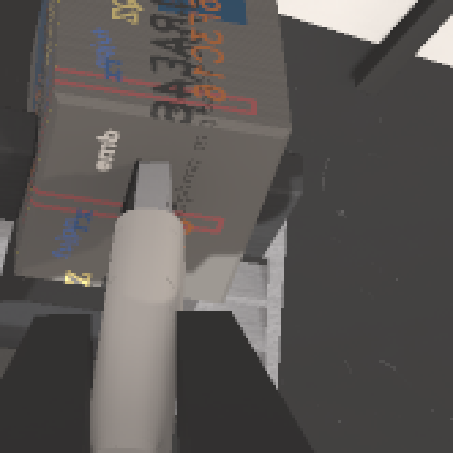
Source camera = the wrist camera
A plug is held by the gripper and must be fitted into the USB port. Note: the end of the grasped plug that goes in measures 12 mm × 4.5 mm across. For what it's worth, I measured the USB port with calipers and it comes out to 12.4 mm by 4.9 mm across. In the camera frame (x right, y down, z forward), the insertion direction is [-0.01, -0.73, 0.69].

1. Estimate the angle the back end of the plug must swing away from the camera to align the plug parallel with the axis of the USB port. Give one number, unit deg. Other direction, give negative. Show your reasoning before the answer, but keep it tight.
Leading end at (156, 193)
30 mm back along its center line: (140, 340)
If it were straight, that would be at (158, 354)
The difference has a component of 12.7 px towards the camera
At about 4.83 px/mm, that's 12.7 / 4.83 = 2.6 mm
Its back end leans asin(2.6 / 30) = 5° that way, so its leading end points away from the camera
Answer: +5
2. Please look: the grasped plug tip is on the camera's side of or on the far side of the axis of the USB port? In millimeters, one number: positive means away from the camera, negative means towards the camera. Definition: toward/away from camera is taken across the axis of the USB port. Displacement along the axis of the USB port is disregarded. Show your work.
Leading end at (156, 193), USB port at (143, 192)
Gap along the axis ≈ 0.8 mm
Pushed straight in, it lands at (156, 189)
Its miss has a component of 1.9 px towards the camera
Scale that way ≈ 4.86 px/mm
Offset = 1.9 / 4.86 = 0.4 mm
Answer: -0.4
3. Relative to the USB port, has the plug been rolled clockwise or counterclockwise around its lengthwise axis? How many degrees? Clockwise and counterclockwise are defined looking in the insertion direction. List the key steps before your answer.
Across its leading end, its midline runs from (141, 193) to (172, 193)
Matched to the USB port, that would run from (141, 190) to (171, 196)
So it's rolled about 15° counterclockwise
Answer: 15° counterclockwise
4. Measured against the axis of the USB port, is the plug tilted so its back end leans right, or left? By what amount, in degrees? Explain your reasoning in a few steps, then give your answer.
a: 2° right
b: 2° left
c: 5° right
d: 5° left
Leading end at (156, 193)
30 mm back along its center line: (140, 340)
If it were straight, that would be at (158, 354)
The difference has a component of 18.1 px left
At about 7.66 px/mm, that's 18.1 / 7.66 = 2.4 mm
Its back end leans asin(2.4 / 30) = 5° that way, so its leading end points right
Answer: d
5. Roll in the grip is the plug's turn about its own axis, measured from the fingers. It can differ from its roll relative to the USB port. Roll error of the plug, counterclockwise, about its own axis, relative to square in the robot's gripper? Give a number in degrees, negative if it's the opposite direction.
+2
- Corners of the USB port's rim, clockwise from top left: (135, 159), (168, 164), (150, 223), (118, 218)
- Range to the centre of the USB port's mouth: 20.4 cm
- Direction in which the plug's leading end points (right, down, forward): [0.07, -0.66, 0.75]
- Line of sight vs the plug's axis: 40°
